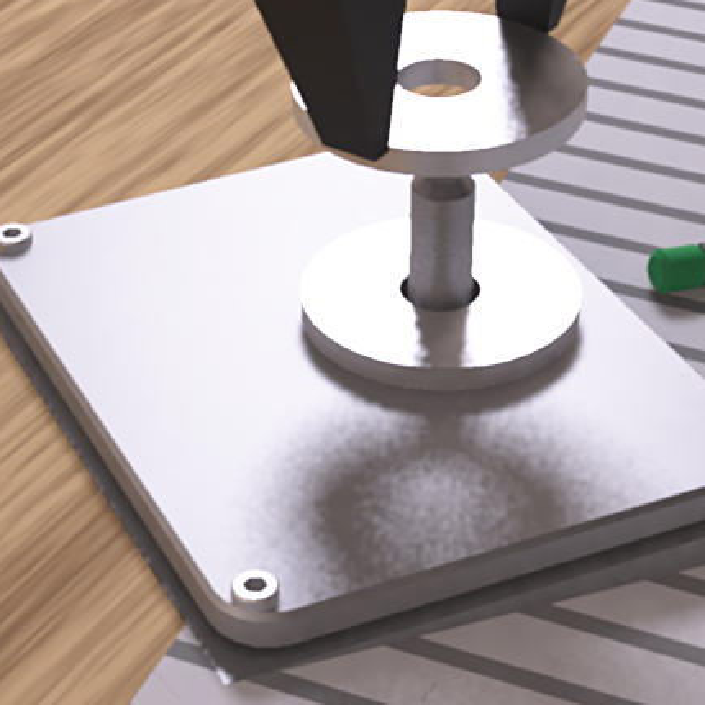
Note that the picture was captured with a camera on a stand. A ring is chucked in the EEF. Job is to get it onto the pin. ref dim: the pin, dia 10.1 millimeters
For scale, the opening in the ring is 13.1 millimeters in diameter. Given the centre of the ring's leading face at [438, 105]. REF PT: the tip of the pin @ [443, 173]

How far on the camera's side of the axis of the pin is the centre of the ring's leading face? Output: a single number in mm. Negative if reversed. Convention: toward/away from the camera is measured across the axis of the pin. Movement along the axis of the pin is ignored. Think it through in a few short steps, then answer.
Leading end at [438, 105], pin at [443, 173]
Gap along the axis ≈ 11.4 mm
Pushed straight on, it lands at [436, 171]
Its miss has a component of 2.2 px away from the camera
Scale that way ≈ 3.3 px/mm
Offset = 2.2 / 3.3 = 0.7 mm
So: -0.7
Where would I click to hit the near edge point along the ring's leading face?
[436, 178]
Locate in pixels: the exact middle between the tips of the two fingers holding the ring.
[444, 88]
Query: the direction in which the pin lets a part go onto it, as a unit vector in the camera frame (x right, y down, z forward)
[0.05, 0.82, 0.57]
